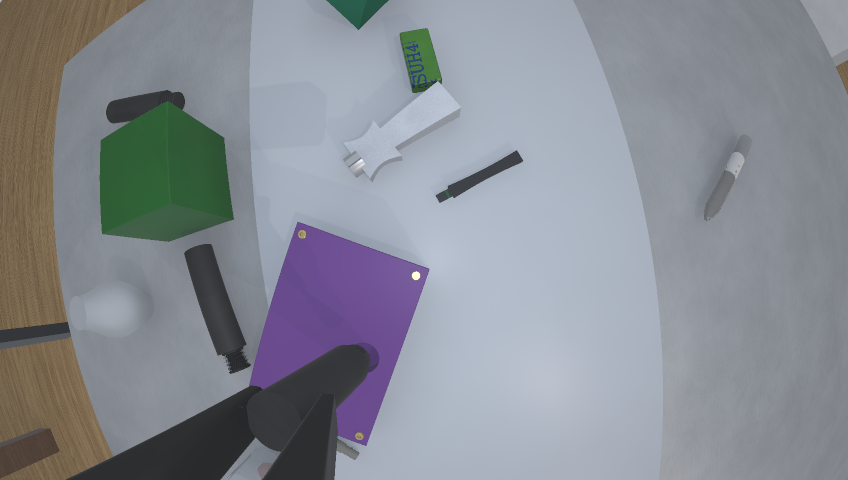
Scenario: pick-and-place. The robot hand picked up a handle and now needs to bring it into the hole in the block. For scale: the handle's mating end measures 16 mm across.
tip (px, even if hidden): [355, 359]
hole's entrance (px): [363, 357]
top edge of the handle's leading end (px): [355, 345]
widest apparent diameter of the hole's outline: 32 px
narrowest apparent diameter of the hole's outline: 30 px
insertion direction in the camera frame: [0.01, 0.07, 1.00]
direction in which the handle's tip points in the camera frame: [0.13, 0.07, 0.99]
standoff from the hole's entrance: 11.7 mm
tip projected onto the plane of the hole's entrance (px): [360, 353]
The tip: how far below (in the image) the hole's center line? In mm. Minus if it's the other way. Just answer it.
-2.3
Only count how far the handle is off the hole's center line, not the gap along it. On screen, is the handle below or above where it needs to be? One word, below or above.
above
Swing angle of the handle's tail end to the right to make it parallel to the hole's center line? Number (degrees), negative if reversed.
7
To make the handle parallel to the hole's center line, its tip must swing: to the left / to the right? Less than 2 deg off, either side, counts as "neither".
left
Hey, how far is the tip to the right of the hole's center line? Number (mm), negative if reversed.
-1.7
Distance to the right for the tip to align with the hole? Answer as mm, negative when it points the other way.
1.7
